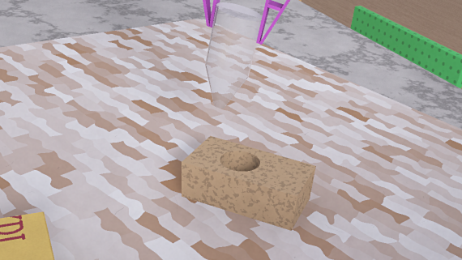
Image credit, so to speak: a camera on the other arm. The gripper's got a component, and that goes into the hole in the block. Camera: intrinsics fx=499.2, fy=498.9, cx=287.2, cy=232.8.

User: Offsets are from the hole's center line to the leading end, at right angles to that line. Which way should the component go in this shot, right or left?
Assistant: It should go right.

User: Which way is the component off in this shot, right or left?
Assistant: It's off to the left.

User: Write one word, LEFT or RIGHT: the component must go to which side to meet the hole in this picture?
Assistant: RIGHT

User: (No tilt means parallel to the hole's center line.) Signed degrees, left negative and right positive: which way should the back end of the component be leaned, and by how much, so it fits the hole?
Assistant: -9°

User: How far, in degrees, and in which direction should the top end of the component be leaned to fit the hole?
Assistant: 9° to the left
